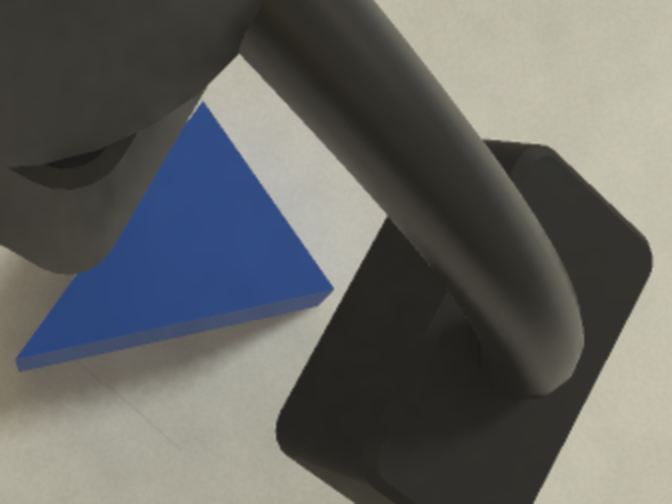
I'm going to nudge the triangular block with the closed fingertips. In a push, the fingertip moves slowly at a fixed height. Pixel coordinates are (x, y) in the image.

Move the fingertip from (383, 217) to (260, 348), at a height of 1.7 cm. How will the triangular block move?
It slides, and turns clockwise by about 40° (seen from above).
